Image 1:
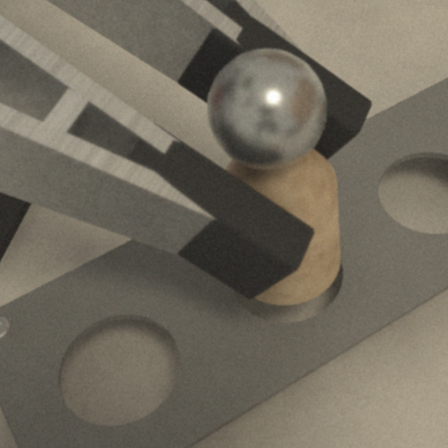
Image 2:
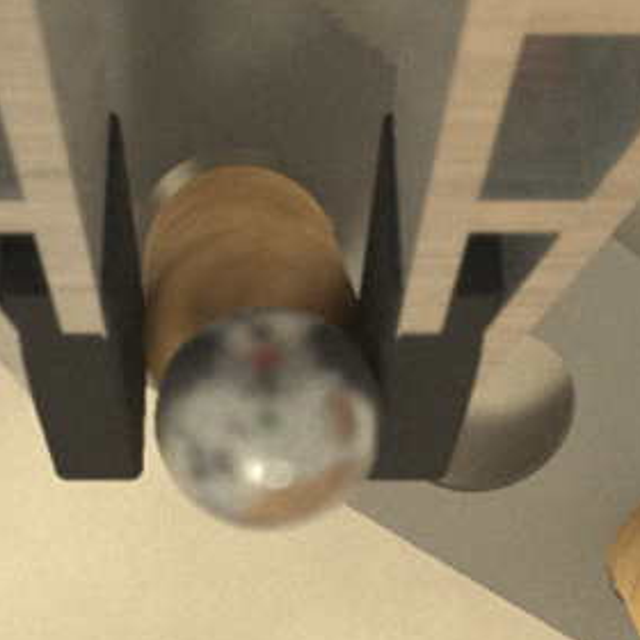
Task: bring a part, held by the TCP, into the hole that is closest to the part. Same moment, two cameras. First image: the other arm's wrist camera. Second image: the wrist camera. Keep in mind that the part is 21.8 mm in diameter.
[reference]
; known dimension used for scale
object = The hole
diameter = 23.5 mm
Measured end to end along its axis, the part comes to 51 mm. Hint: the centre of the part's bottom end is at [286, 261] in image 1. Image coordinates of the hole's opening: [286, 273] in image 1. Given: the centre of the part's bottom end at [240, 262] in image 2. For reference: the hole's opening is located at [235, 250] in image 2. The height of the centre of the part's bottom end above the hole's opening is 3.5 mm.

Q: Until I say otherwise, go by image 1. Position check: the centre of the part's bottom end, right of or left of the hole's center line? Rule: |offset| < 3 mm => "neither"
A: neither
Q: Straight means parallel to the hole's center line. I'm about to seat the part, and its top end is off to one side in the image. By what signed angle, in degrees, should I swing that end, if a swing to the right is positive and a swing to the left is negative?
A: 2°
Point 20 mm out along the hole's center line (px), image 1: [282, 213]
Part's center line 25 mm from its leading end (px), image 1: [275, 177]
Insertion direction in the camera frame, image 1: [0.05, 0.61, 0.79]
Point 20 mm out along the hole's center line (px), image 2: [240, 324]
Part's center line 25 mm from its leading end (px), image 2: [255, 348]
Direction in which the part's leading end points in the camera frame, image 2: [-0.07, -0.54, 0.84]
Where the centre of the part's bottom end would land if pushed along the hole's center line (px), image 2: [239, 250]
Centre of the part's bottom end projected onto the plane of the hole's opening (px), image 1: [287, 271]
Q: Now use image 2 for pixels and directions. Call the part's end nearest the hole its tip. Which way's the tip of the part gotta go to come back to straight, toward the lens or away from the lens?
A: Toward
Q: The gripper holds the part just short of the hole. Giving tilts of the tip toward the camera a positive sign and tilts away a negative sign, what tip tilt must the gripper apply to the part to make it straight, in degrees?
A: +3°
